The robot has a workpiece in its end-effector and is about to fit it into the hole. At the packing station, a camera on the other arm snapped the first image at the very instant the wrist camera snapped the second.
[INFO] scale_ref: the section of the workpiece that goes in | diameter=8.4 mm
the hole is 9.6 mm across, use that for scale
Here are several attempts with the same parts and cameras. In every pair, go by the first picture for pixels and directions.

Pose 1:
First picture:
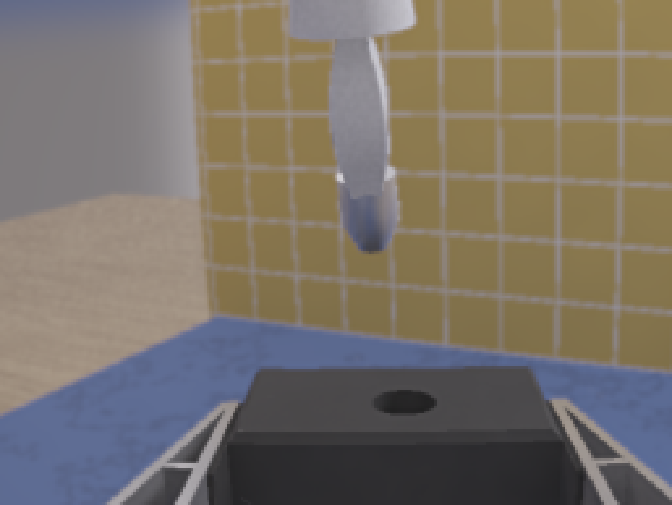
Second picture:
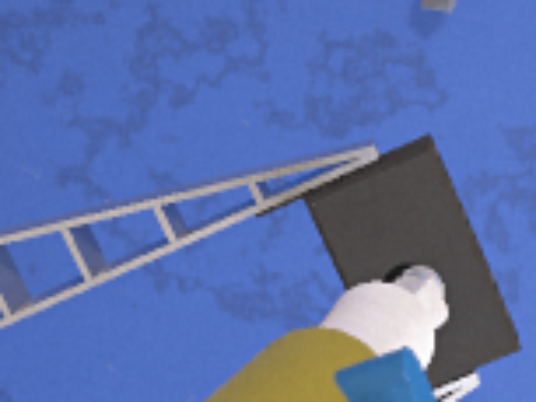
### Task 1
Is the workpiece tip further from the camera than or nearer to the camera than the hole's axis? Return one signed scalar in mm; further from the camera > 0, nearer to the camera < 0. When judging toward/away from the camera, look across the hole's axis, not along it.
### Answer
5.9

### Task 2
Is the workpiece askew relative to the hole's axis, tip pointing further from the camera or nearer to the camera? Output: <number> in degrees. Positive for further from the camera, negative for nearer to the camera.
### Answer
11

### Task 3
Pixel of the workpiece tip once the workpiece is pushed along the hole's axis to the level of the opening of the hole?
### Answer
(375, 387)

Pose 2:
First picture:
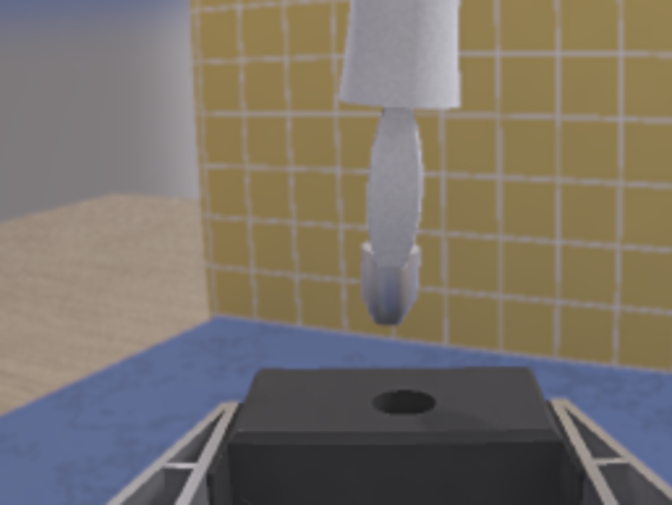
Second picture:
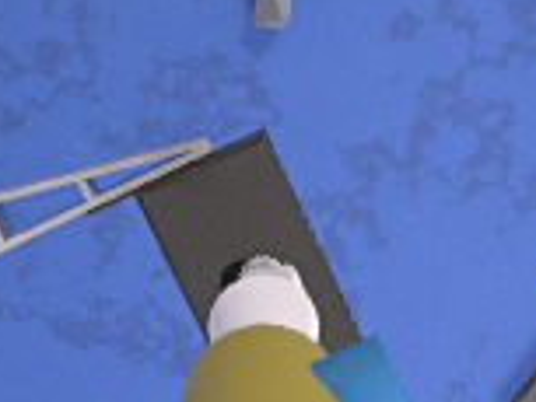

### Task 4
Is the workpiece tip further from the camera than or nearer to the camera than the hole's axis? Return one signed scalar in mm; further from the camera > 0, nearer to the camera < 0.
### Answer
5.1

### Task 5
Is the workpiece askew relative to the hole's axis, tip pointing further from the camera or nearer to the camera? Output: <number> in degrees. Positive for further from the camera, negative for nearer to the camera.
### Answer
2

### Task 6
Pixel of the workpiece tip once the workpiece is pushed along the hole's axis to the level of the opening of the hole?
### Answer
(388, 389)

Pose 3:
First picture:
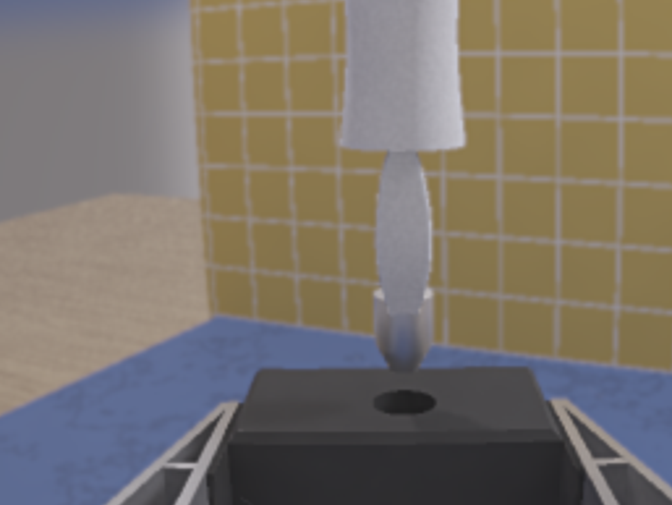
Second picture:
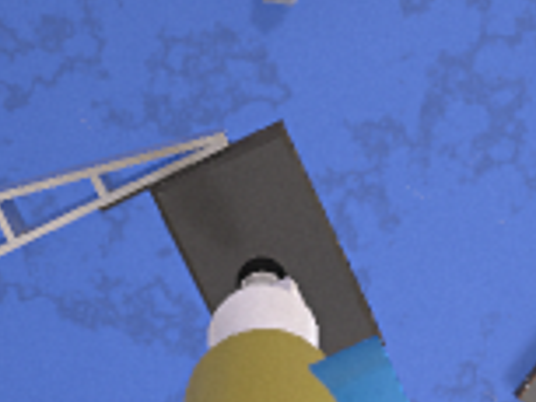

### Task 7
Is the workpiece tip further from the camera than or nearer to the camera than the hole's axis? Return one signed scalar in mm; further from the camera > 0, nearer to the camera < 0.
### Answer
0.0

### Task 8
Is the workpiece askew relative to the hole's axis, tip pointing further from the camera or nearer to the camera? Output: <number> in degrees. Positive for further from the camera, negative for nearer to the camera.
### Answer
0

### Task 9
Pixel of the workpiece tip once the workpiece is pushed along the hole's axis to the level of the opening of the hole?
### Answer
(404, 402)
